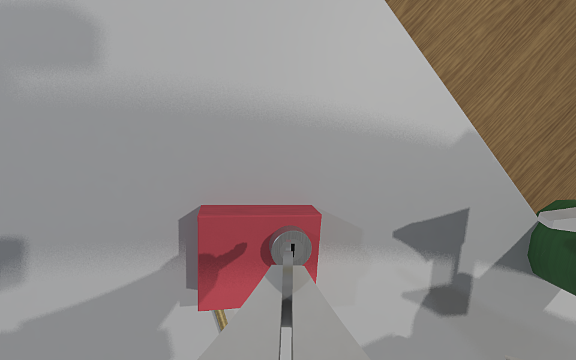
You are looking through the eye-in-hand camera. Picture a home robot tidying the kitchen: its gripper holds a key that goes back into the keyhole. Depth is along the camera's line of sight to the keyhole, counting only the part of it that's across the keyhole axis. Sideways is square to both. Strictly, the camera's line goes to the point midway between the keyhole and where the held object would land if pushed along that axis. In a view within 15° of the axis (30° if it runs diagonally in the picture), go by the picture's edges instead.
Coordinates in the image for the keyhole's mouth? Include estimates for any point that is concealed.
(291,250)

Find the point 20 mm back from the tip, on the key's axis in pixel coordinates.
(287,266)

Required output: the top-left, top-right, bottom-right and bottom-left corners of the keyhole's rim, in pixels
(289,243), (294,243), (293,257), (288,257)

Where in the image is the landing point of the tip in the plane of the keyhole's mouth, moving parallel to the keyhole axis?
(280,226)

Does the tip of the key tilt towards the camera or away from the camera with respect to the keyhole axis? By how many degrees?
2 deg towards

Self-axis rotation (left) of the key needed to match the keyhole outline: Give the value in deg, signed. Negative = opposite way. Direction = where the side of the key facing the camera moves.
-3

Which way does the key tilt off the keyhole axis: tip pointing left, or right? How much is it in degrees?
15 deg right

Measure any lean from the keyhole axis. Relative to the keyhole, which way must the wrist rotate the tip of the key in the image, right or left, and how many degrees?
Left, 15 degrees

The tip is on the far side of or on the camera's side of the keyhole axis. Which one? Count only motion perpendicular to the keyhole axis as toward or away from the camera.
Camera's side

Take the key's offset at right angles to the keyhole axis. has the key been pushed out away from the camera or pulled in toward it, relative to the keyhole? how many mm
pulled in toward the camera, 16.8 mm
